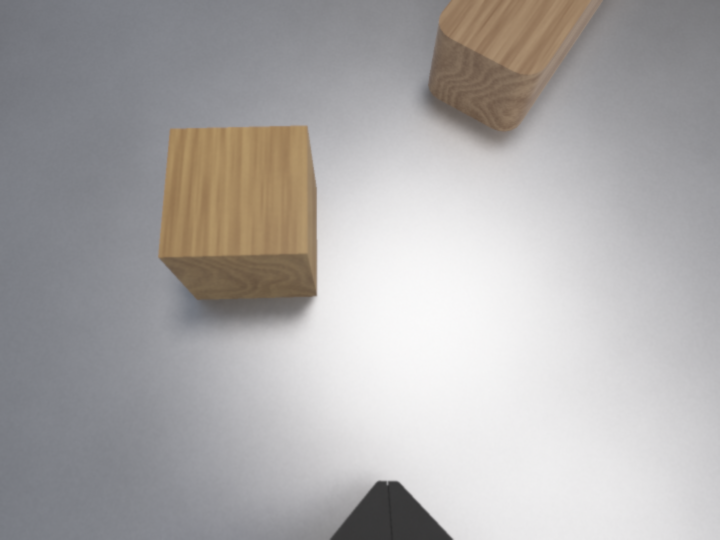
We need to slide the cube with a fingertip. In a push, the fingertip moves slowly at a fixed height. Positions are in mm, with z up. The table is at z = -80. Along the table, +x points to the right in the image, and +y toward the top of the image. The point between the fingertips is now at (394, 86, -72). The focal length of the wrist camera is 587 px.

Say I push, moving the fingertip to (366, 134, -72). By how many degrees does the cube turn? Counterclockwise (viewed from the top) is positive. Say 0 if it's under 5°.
0

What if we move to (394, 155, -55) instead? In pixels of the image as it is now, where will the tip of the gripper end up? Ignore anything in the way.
(385, 148)
